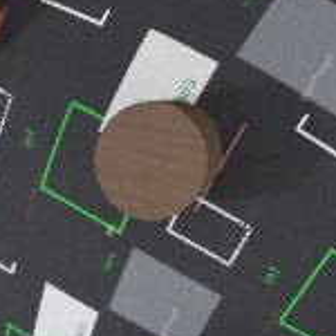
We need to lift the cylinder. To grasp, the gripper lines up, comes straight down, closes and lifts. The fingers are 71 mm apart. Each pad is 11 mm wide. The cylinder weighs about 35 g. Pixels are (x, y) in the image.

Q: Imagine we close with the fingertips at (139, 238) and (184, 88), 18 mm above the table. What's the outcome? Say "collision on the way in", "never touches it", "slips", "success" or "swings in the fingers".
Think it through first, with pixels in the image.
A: Way in: clear.
The fingers overlap it by 11 mm from their tips.
Width at the pads: 50 mm
Once gripped, the pads press on it head-on.
Weight: about 35 g
Center of mass: (159, 156), 2 mm horizontally from the middle of where it's gripped
The pads can hold that.
Answer: success
